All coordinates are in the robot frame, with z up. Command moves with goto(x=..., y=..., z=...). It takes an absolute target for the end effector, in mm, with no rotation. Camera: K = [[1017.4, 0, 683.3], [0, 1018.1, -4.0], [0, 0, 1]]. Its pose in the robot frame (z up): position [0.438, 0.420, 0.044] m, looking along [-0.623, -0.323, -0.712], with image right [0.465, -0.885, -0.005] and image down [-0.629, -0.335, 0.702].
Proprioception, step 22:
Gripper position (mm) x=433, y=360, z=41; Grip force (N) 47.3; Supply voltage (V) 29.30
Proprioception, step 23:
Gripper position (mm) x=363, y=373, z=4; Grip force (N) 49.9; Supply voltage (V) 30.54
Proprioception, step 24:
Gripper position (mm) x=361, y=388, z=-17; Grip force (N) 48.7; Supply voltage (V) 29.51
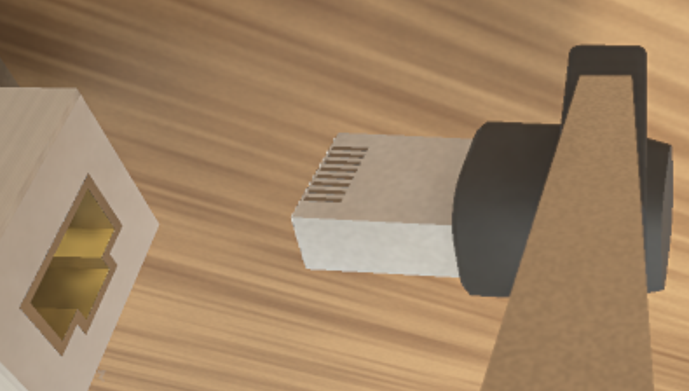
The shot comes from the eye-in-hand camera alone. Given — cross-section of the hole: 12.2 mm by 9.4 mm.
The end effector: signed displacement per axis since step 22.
x=-72, y=28, z=-58
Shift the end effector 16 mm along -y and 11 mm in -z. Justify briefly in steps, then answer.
Now at x=361, y=388, z=-17
Move by x=0, y=-16, z=-11
x: 361 + 0 = 361
y: 388 - 16 = 372
z: -17 - 11 = -28
Final answer: goto(x=361, y=372, z=-28)
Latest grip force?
48.7 N
